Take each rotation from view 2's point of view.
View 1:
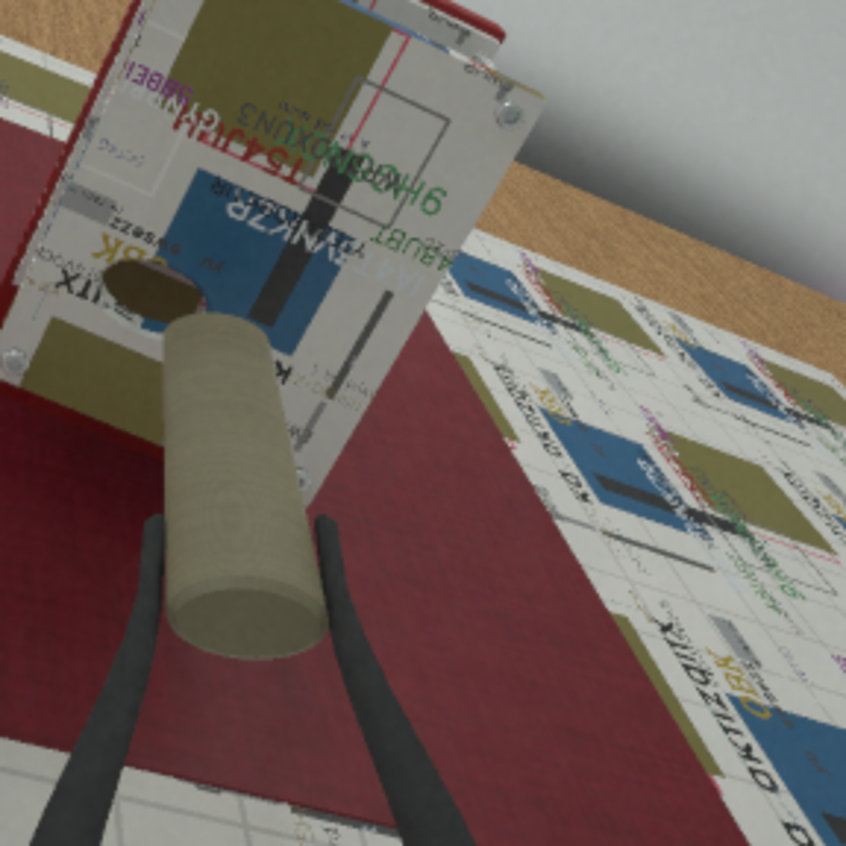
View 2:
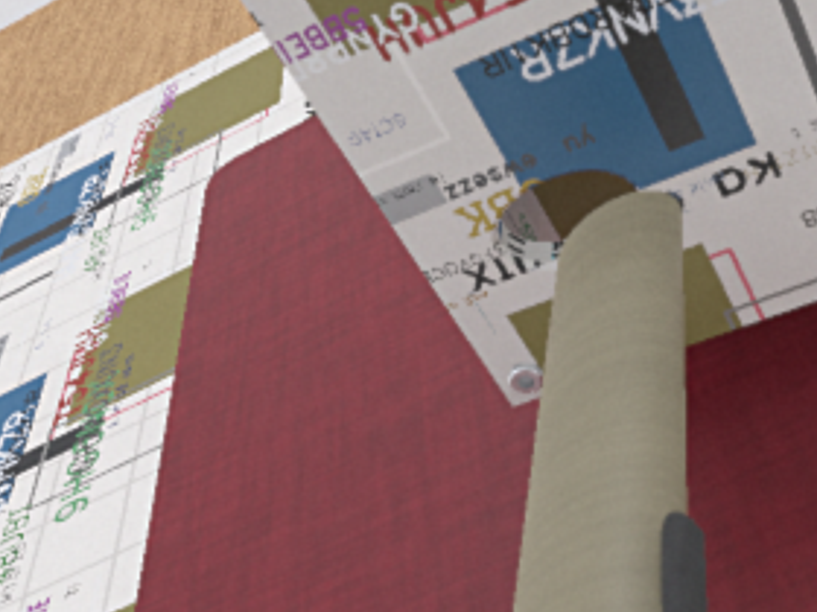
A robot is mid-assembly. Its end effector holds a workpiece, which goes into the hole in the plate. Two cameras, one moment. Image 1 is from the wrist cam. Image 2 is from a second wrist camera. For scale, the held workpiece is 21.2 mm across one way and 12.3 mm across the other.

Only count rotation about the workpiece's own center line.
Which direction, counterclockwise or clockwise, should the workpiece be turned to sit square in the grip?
counterclockwise
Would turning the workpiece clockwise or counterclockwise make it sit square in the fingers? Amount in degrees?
counterclockwise, 8°
